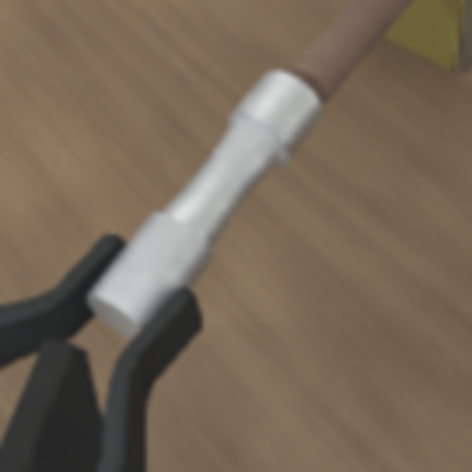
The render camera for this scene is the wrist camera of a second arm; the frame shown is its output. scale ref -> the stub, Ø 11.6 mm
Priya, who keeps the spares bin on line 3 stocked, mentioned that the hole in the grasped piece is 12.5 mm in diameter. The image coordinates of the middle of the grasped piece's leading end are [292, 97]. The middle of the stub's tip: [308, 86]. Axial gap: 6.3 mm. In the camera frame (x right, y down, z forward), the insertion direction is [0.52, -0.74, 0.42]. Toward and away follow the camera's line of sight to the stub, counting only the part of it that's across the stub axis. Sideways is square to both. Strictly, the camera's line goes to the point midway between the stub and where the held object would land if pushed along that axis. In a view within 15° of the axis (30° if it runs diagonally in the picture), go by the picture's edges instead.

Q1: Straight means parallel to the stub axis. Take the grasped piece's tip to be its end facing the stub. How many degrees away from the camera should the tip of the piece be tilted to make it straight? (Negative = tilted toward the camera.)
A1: -2°
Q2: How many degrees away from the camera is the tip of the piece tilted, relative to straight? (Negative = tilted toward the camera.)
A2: 2°
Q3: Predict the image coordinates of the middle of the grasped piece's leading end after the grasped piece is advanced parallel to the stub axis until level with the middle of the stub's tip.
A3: [308, 79]
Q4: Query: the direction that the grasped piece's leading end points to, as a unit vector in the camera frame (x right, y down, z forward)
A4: [0.48, -0.75, 0.45]
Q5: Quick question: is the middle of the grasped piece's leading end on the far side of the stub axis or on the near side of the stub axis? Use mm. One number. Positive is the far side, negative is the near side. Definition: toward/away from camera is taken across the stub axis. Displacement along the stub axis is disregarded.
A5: -2.6
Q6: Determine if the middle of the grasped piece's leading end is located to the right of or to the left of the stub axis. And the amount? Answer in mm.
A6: left, 1.1 mm
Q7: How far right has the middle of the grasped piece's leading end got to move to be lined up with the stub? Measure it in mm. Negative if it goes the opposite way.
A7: 1.1
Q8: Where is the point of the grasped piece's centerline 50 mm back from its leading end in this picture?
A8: [166, 257]
